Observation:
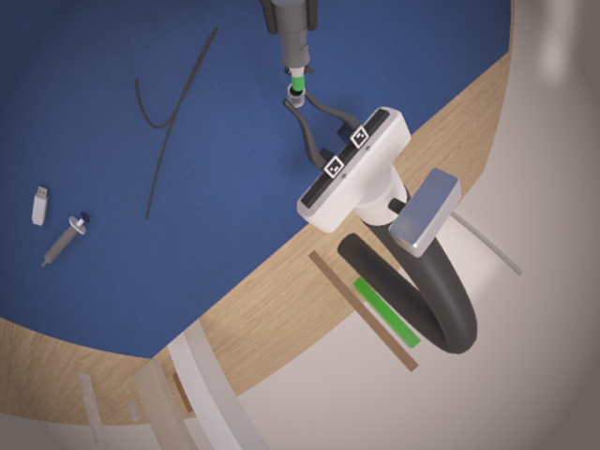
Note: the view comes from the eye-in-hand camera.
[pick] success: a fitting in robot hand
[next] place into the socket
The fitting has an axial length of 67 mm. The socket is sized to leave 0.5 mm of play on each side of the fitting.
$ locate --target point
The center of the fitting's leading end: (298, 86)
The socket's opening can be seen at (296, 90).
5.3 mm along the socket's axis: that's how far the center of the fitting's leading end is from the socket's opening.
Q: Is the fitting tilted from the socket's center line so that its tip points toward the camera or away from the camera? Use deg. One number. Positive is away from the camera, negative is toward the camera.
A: -15
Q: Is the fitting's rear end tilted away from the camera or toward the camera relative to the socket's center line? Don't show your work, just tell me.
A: Away
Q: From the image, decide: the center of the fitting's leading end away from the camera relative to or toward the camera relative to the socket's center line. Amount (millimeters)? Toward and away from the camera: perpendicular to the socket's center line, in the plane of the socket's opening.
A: Away, 0.8 mm
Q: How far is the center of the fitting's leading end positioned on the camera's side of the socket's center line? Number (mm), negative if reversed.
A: -0.8
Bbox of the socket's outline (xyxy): [289, 84, 303, 96]
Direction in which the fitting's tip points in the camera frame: [0.05, 0.03, 1.00]
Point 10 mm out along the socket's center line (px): (296, 84)
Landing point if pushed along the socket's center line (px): (298, 89)
